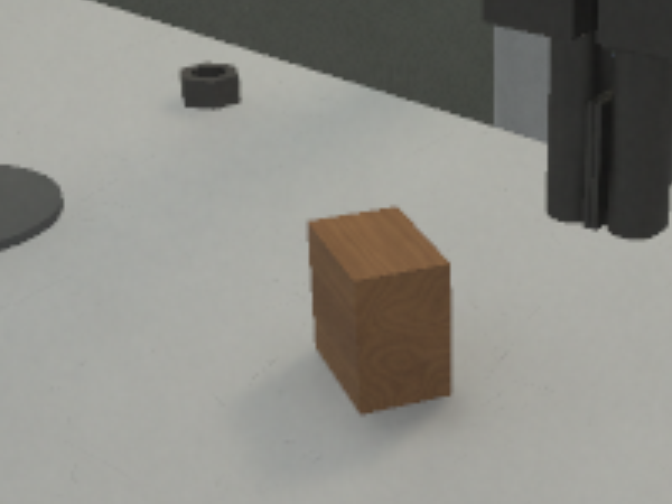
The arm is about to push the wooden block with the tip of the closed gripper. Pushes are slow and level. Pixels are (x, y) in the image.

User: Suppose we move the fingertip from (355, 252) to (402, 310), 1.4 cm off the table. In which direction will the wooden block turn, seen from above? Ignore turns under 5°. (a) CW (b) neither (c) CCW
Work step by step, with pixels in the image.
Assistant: In the image, it goes mostly down.
The center of mass is at (379, 307). Projected to the push's height, it's at (380, 331).
The push's line passes right of the center of mass.
Pushing down, right of the center of mass, turns it clockwise.
Answer: a
